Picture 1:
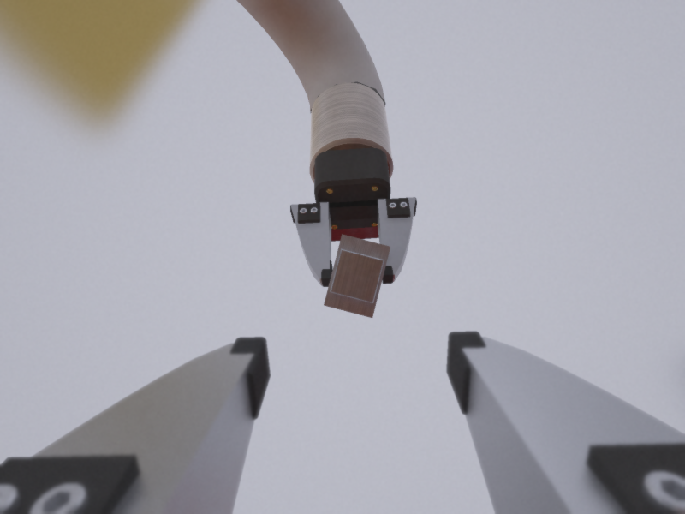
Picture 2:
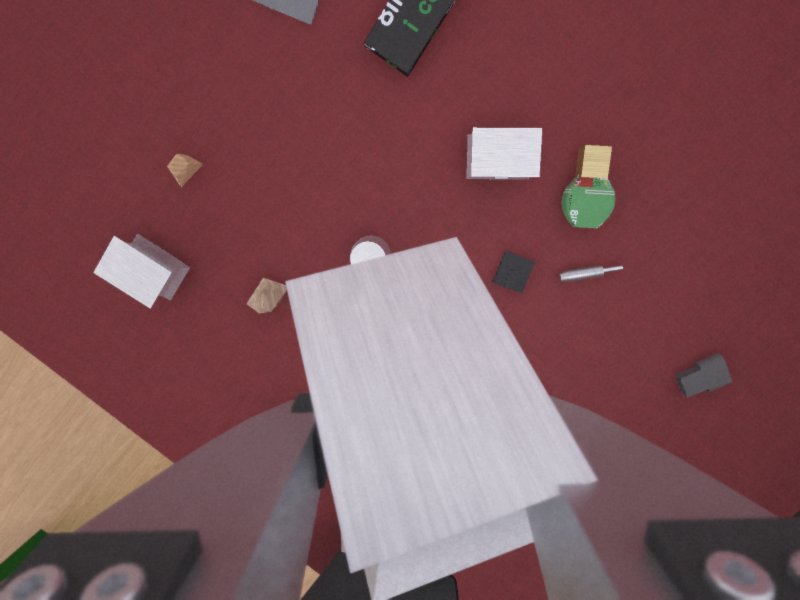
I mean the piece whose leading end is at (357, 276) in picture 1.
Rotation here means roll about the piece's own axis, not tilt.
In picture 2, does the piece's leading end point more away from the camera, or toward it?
Away
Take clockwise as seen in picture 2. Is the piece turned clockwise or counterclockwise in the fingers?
Counterclockwise
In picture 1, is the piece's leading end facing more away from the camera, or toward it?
Toward
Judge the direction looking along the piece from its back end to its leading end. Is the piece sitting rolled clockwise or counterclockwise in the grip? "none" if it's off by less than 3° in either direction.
Counterclockwise
